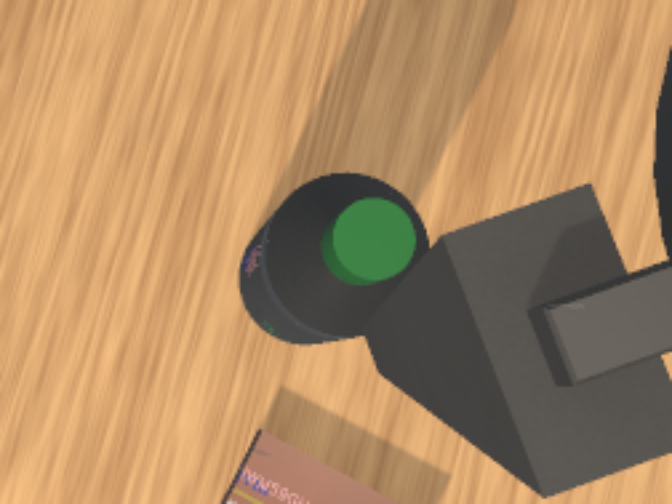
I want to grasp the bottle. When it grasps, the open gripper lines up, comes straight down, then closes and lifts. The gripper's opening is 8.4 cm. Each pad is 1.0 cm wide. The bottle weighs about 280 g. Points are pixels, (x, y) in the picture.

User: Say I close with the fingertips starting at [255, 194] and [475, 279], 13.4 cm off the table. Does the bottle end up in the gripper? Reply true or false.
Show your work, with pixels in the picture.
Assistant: Way in: clear.
The fingers overlap it by 2.3 cm from their tips.
Width at the pads: 2.7 cm
Once gripped, the pads press on it head-on.
Weight: about 280 g
Center of mass: [327, 265], 0.4 cm horizontally from the middle of where it's gripped
The pads can hold that.
Answer: true
